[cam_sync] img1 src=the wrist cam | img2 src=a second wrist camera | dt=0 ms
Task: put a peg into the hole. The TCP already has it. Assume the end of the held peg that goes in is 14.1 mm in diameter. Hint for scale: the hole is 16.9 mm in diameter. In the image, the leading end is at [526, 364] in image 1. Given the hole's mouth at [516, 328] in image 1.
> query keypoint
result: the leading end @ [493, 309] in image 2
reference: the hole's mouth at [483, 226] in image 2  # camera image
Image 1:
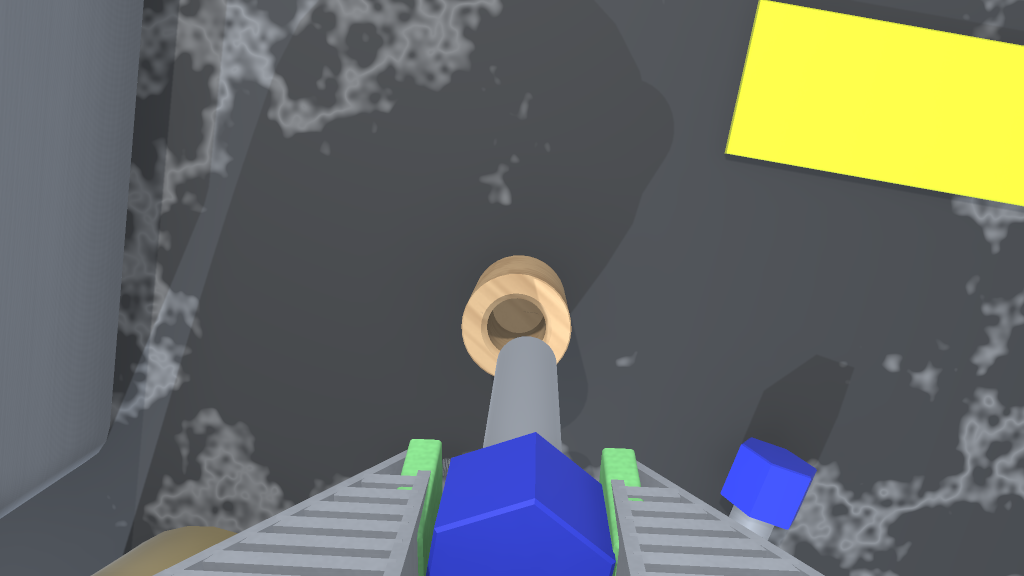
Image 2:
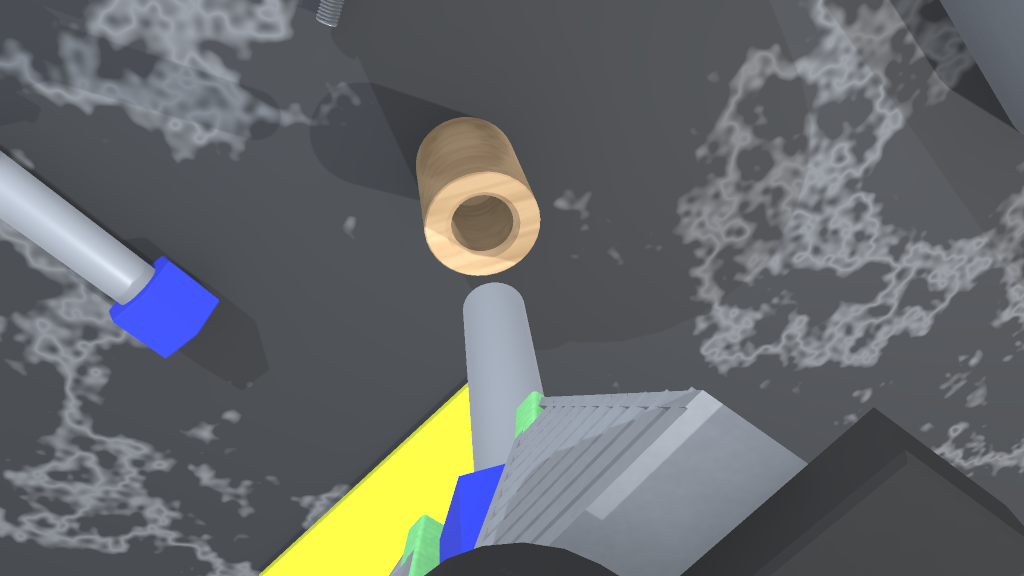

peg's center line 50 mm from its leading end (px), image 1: [521, 470]
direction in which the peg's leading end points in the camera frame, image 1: [0.04, -0.26, 0.97]
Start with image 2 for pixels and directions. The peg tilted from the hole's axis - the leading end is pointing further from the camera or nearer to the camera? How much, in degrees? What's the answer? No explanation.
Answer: further, 4°
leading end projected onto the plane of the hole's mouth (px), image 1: [528, 330]
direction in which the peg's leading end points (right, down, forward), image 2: [-0.09, -0.49, 0.87]
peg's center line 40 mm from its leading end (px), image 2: [510, 423]
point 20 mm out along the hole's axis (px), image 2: [493, 264]
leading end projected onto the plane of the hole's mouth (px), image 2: [474, 235]
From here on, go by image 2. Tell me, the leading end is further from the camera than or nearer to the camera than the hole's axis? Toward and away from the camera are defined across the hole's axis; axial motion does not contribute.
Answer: further
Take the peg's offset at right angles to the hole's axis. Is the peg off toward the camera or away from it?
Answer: away
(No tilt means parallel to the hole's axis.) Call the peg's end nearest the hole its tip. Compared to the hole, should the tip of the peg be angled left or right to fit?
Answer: Left.
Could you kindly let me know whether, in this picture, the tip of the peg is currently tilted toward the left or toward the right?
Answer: The tip is tilted toward the right.
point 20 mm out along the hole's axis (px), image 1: [514, 345]
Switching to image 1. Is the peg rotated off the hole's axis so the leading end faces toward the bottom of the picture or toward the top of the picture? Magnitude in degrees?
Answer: up, 5°
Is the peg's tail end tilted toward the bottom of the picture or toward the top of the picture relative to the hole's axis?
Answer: down
